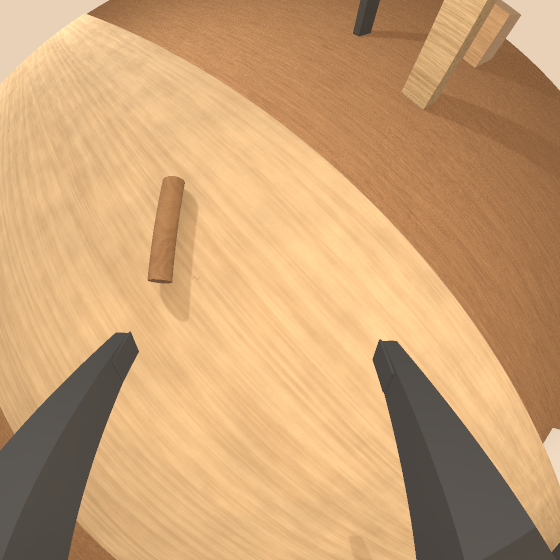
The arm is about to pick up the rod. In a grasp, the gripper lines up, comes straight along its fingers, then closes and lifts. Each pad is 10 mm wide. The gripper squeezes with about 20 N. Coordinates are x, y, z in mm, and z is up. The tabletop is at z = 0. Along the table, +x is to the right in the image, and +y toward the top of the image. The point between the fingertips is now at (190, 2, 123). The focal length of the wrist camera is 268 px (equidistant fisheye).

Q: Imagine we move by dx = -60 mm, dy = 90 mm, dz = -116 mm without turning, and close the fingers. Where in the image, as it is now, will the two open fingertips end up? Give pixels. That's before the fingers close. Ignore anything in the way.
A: (152, 227) and (247, 224)

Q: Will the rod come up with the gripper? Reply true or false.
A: true

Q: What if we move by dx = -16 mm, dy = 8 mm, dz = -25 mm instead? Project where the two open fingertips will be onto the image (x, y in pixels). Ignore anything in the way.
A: (133, 319) and (319, 327)

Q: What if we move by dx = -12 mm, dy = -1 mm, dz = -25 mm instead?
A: (141, 340) and (330, 349)

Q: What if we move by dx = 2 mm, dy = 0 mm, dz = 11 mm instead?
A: (123, 343) and (391, 351)

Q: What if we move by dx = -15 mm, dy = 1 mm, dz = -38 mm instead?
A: (147, 335) and (318, 342)

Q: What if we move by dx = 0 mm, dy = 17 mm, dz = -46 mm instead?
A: (179, 305) and (343, 309)

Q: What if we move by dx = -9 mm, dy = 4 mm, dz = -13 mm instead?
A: (133, 328) and (341, 336)

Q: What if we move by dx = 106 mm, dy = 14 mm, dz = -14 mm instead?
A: (404, 308) and (529, 303)

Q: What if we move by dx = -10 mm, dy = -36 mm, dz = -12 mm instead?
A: (132, 419) and (337, 434)
